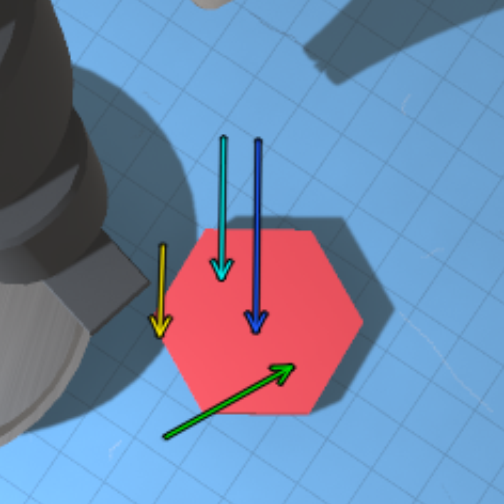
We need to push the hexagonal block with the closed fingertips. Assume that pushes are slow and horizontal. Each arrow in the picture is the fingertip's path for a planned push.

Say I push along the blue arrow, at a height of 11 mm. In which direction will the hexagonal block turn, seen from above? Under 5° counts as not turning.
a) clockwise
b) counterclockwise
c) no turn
c
